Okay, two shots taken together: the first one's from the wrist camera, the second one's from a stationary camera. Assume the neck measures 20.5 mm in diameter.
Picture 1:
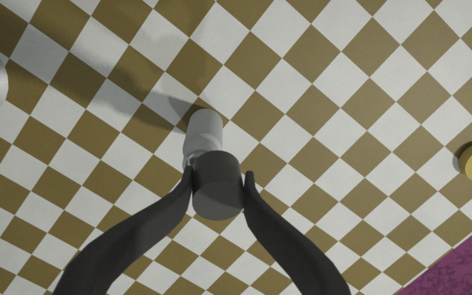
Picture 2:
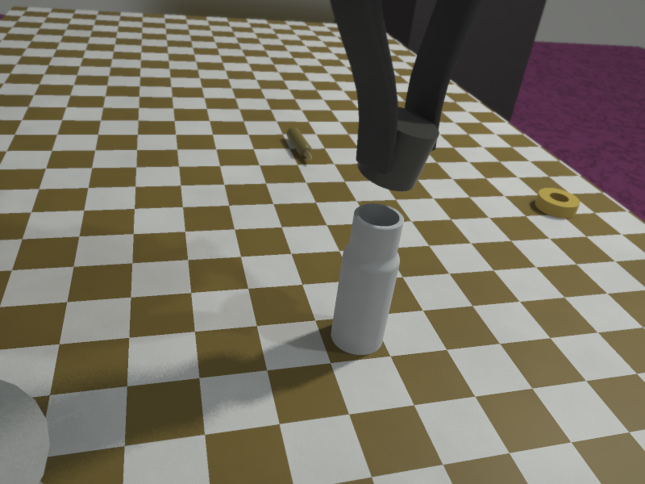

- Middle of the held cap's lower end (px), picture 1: (216, 169)
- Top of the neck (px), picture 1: (200, 166)
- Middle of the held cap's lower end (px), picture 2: (385, 174)
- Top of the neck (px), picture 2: (379, 215)
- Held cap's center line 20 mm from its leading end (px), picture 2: (404, 131)
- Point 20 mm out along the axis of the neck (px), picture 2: (387, 170)
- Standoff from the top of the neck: 13.8 mm
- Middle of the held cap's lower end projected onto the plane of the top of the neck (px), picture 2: (380, 203)
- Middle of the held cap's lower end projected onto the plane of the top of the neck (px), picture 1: (216, 157)

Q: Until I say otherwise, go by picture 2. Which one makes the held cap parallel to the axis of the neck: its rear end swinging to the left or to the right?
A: Left

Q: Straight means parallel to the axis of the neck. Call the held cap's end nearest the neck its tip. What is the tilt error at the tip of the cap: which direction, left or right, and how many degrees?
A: Left, 12°

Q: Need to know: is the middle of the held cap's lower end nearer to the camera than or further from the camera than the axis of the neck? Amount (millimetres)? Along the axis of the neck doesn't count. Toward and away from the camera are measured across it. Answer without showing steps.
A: Further, 10.4 mm

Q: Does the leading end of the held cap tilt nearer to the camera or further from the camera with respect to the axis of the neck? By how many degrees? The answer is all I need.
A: Further, 1 degree

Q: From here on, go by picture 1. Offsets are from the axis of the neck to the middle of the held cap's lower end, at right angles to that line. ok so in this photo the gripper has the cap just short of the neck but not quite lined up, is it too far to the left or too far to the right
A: too far to the right

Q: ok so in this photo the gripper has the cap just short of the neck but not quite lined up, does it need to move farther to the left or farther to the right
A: farther to the left

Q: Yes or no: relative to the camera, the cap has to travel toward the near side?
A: No
